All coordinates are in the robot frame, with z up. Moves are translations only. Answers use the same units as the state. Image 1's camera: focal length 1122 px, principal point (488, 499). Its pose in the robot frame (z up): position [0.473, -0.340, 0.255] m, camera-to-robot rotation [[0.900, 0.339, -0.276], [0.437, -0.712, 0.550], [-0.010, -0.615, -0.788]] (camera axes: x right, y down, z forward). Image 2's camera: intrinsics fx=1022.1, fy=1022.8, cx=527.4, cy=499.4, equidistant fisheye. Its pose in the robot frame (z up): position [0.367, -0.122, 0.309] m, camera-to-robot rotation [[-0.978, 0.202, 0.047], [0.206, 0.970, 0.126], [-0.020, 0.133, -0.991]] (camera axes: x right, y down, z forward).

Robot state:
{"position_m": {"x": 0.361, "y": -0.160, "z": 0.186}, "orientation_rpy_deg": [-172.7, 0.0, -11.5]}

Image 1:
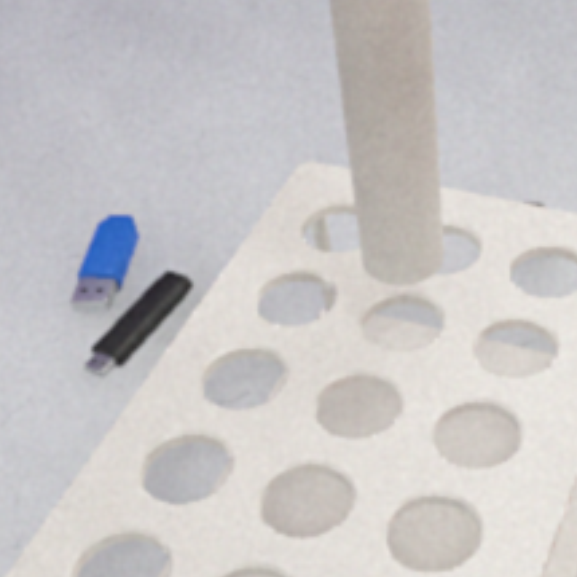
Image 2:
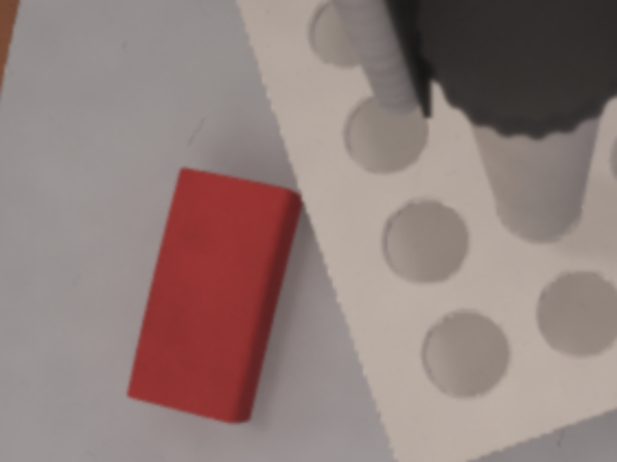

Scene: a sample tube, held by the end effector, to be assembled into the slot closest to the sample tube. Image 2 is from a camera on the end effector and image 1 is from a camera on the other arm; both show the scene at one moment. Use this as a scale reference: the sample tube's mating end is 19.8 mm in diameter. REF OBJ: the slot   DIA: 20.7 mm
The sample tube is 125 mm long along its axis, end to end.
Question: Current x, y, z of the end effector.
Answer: {"x": 0.361, "y": -0.160, "z": 0.186}
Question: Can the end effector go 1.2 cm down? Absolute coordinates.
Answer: {"x": 0.361, "y": -0.160, "z": 0.174}
